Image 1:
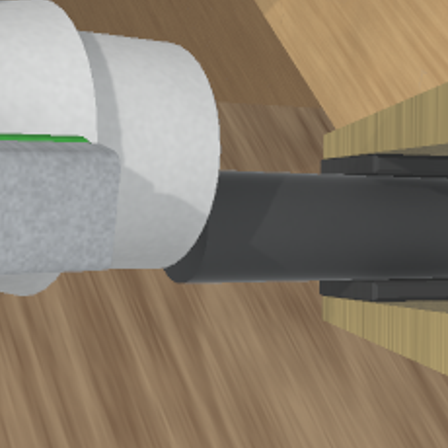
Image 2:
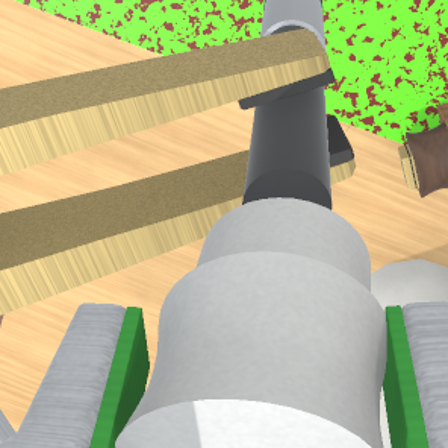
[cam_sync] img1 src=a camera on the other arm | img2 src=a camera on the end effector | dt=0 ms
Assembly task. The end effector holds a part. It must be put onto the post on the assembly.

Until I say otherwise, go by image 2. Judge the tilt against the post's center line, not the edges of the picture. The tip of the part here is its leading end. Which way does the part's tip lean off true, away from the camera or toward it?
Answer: Toward
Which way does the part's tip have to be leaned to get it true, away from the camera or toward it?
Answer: Away
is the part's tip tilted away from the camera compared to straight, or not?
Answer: no
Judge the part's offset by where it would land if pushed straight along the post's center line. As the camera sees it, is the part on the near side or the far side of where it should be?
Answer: the far side
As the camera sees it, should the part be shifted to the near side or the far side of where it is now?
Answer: the near side
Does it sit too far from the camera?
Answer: Yes.
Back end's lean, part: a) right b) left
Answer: b
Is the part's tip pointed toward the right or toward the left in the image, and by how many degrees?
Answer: Toward the right, 4.0°
